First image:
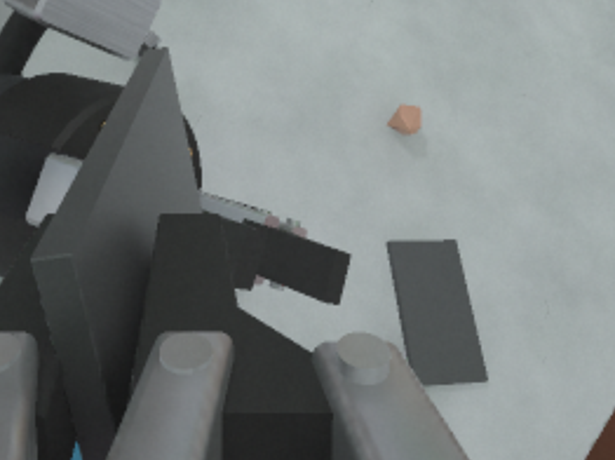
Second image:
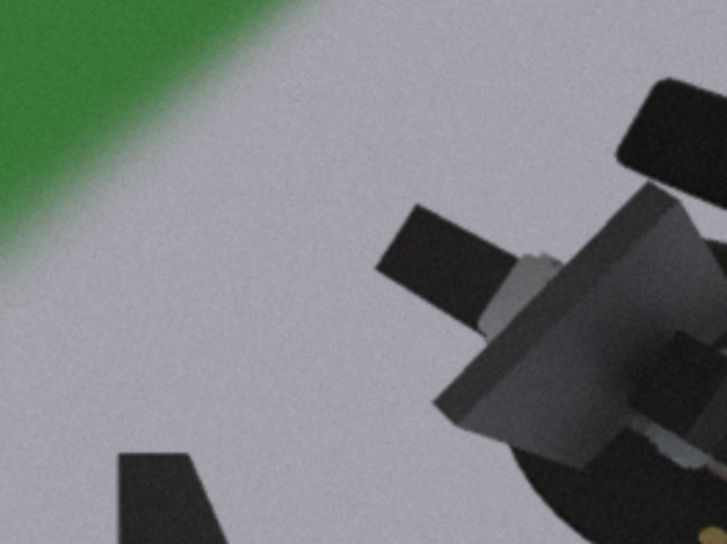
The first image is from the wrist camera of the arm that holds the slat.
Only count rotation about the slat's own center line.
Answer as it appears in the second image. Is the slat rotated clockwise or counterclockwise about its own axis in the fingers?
Clockwise

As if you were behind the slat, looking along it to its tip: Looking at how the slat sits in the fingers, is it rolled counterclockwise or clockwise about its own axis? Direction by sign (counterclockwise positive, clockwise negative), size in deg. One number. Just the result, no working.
10

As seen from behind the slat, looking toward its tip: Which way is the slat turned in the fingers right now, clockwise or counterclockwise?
Counterclockwise
